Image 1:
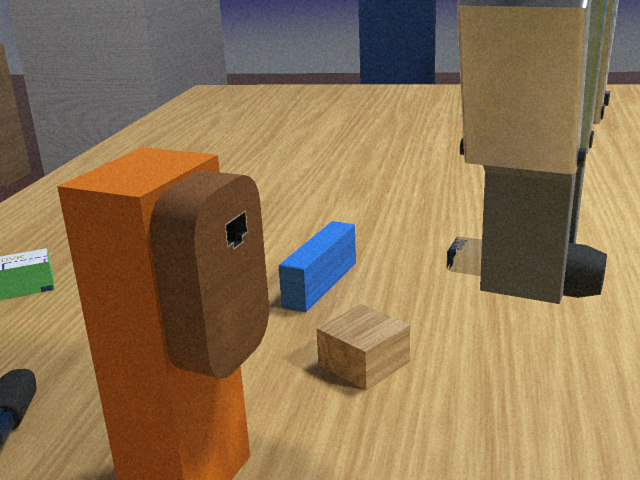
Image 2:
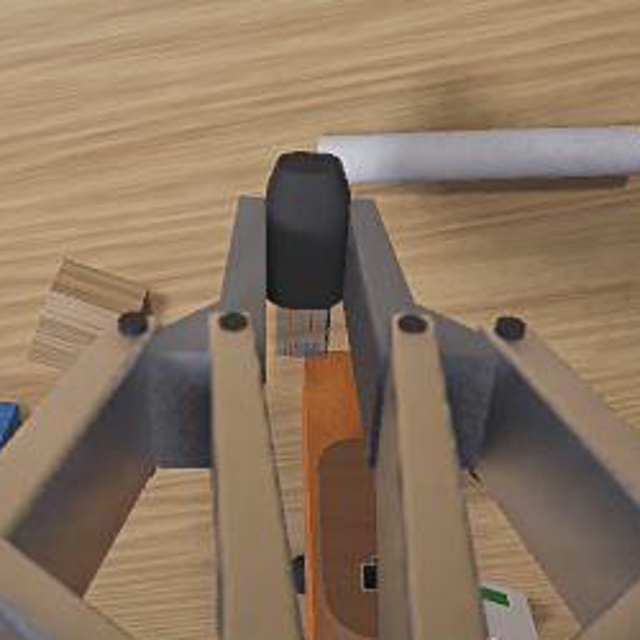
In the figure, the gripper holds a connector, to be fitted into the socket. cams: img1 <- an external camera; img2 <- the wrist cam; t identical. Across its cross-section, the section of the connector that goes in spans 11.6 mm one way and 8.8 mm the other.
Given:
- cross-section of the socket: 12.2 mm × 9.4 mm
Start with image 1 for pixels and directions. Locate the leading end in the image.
[451, 252]
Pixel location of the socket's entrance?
[236, 228]
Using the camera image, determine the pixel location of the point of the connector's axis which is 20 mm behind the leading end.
[514, 261]
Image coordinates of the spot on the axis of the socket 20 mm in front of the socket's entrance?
[291, 236]
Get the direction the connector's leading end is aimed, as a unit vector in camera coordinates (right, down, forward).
[-0.91, -0.13, 0.40]
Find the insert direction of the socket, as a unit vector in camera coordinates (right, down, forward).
[-0.91, -0.13, 0.40]
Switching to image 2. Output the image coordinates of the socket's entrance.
[387, 577]
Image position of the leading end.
[300, 348]
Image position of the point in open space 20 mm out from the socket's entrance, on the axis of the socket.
[394, 522]
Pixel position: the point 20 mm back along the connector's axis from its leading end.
[304, 272]
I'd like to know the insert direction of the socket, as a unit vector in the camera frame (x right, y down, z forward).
[-0.03, 0.89, 0.46]
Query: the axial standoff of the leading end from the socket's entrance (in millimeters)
64.5
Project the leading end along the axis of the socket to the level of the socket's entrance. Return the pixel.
[291, 543]
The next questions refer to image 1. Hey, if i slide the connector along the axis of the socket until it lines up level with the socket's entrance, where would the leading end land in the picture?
[274, 227]
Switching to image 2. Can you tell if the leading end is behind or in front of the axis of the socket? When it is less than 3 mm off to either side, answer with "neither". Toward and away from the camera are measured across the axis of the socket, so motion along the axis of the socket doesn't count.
behind
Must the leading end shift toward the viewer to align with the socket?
yes
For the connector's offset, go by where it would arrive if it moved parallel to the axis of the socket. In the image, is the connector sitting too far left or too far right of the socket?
Left
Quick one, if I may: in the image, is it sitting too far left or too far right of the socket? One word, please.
left
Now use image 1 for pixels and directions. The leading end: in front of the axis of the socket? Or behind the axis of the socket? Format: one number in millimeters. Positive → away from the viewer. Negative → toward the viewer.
26.0
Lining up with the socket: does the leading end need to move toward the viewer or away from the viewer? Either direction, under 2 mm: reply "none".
toward
